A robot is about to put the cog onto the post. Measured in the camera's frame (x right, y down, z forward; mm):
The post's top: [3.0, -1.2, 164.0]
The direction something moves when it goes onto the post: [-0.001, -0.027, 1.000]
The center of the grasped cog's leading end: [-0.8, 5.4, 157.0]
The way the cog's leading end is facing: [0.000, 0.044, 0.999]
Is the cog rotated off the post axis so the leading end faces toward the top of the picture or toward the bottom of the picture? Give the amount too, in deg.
Down, 4°
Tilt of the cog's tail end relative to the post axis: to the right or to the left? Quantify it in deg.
0°
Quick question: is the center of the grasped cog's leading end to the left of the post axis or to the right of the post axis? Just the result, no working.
Left
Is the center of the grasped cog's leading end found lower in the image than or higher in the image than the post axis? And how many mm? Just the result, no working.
Lower, 6.3 mm
